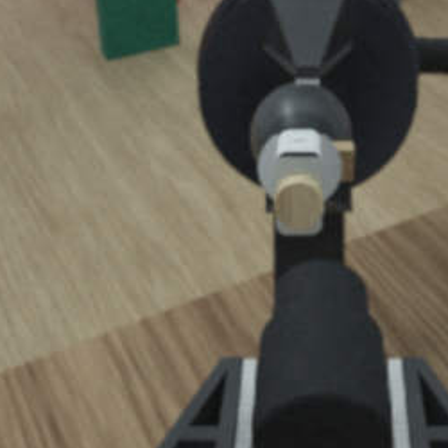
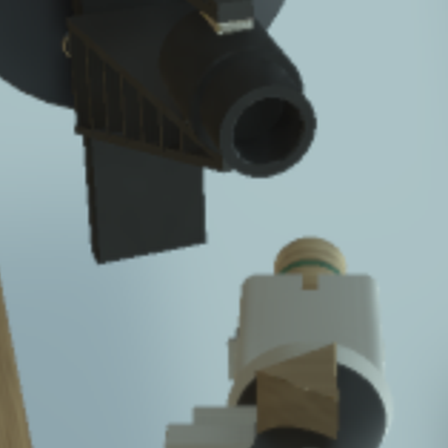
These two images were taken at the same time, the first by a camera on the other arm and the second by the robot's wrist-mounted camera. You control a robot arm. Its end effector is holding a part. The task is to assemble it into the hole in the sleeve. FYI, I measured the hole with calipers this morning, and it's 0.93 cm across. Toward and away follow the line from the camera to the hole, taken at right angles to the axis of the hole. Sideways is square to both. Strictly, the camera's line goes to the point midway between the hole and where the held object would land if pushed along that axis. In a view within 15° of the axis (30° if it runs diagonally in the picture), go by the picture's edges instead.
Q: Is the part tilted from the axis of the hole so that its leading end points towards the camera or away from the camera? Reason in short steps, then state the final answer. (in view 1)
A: Leading end at [298, 205]
50 mm back along its center line: [300, 138]
If it were straight, that would be at [300, 61]
The difference has a component of 69.2 px away from the camera
At about 3.99 px/mm, that's 69.2 / 3.99 = 17.3 mm
Its back end leans asin(17.3 / 50) = 20° that way, so its leading end points towards the camera
Answer: Towards

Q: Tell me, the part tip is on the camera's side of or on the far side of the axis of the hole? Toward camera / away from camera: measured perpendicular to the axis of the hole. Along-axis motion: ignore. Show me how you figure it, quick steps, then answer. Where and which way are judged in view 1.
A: View 1: leading end at [298, 205], hole at [320, 297]
View 2: leading end at [310, 266], hole at [268, 132]
Let g be the gap along the axis, d the offset away from view 1's camera, and s the offset to the right in view 1
s ≈ -3.3 mm
In view 1 it looks 14.4 mm out along the axis: 0.67 g - 0.74 d - 0.01 s = 14.4
In view 2 it looks -5.0 mm across the axis (right is positive): -0.86 d + 0.5 s = -5.0
Solving: g = 25.7 mm, d = 3.9 mm
Answer: Far side

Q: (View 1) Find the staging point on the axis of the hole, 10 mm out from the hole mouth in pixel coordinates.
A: [319, 249]

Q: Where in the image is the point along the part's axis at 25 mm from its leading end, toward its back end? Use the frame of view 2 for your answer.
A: [309, 413]

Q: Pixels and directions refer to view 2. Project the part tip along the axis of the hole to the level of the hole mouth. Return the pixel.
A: [240, 160]

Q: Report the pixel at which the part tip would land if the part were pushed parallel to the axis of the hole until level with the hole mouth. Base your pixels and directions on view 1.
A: [296, 319]
